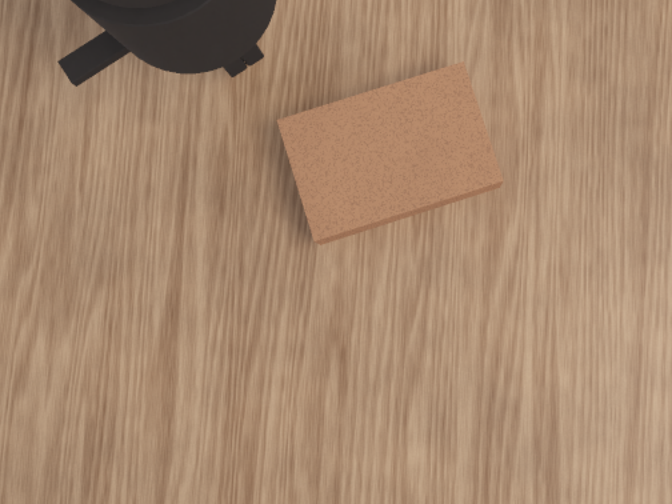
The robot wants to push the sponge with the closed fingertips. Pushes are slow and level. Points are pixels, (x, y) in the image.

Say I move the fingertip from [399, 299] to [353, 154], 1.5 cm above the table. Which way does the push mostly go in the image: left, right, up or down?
up

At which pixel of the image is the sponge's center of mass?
[390, 154]

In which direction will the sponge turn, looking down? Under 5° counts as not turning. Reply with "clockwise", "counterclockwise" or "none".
clockwise
